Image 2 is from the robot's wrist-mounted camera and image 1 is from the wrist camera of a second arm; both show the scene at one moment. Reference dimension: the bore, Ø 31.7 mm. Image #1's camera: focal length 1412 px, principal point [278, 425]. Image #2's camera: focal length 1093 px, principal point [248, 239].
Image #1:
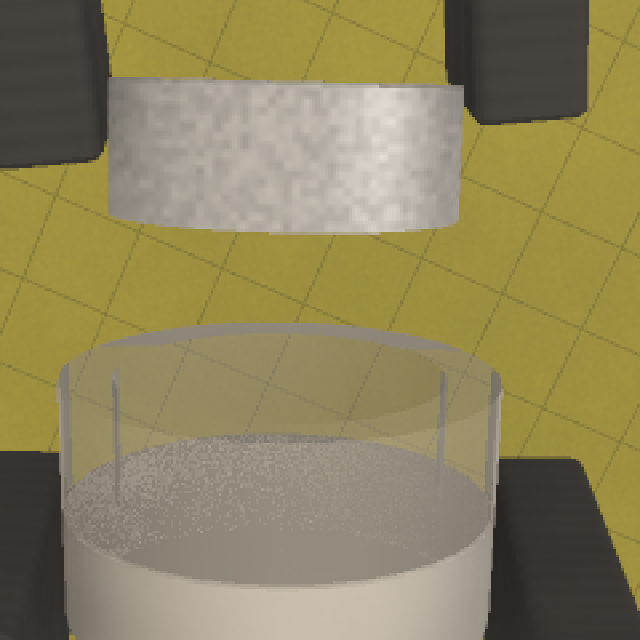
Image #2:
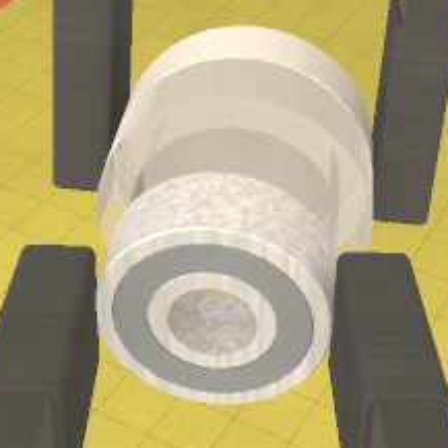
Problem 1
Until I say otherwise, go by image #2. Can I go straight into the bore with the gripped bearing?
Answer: Not yet. Tilt the gripped bearing's back end 4.0 degrees nearer to the camera, pivoting on its leading end. Move the gripped bearing 3.0 mm further from the camera. Then slide it straight in.
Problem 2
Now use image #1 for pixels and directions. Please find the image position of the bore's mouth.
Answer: [280, 373]
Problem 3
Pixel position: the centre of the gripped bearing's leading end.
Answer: [282, 214]
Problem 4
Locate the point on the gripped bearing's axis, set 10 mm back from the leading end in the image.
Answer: [285, 100]
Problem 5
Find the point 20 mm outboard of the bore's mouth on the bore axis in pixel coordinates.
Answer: [282, 161]
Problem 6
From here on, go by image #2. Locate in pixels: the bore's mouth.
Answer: [233, 220]
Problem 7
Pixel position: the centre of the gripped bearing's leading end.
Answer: [223, 265]
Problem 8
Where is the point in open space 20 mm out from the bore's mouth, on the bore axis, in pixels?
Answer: [219, 302]
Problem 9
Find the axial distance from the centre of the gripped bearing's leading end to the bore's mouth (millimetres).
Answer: 15.6 mm
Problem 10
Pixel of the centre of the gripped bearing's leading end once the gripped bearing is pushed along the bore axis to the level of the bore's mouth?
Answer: [234, 203]
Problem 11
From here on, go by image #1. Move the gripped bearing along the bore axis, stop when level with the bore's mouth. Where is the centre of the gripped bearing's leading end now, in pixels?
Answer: [280, 382]
